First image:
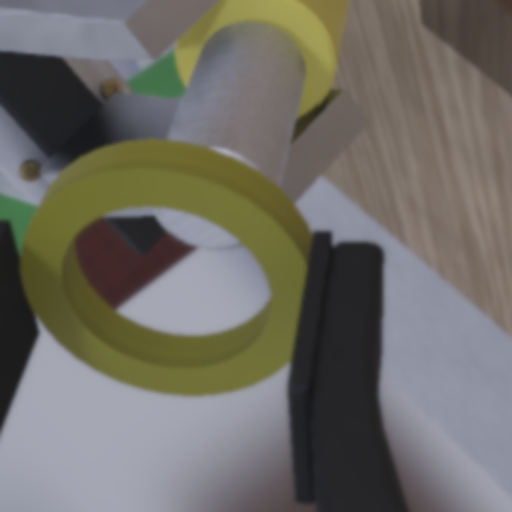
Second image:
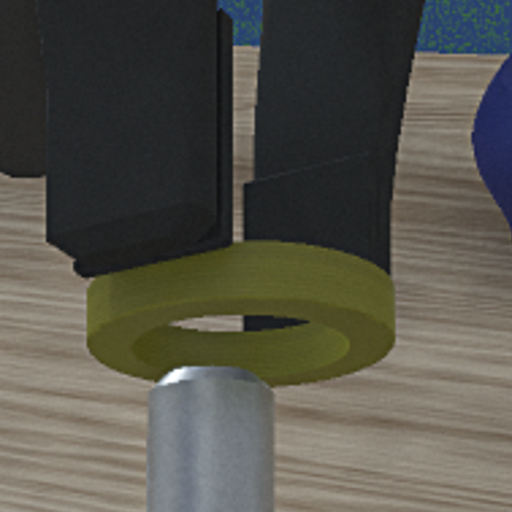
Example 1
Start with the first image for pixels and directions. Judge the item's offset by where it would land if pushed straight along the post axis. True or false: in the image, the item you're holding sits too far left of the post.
True
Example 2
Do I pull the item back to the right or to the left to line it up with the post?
right
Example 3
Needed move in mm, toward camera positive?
7.4 mm
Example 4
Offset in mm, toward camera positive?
-7.4 mm
